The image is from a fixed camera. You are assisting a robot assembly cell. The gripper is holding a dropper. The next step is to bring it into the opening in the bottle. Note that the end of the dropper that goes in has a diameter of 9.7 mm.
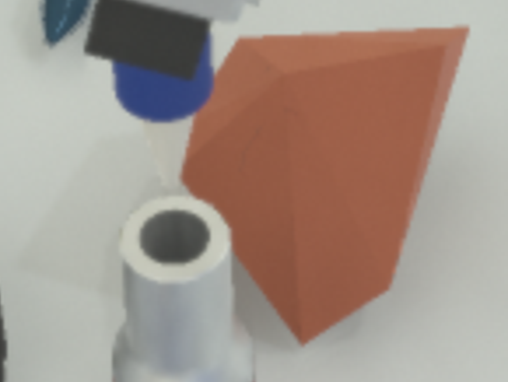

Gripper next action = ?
It's lined up and straight, so push it straight in.
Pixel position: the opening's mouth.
(174, 237)
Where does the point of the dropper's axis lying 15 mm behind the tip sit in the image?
(166, 115)
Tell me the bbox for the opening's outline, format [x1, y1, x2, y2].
[138, 209, 210, 265]
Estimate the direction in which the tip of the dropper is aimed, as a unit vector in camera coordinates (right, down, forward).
[0.05, 0.62, 0.78]
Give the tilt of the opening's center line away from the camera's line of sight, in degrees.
38.6
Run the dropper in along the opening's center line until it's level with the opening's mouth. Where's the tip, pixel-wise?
(174, 236)
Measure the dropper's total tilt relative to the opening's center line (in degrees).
1.3
